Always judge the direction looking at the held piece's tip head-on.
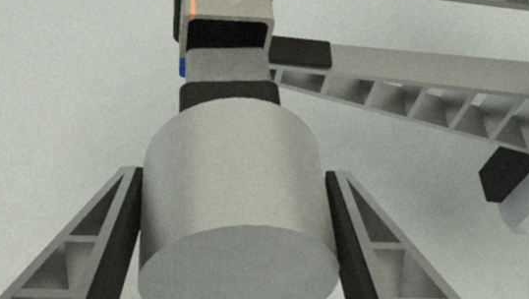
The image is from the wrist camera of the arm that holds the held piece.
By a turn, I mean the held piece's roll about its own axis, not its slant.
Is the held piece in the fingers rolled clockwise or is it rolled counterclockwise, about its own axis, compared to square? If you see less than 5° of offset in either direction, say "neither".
neither
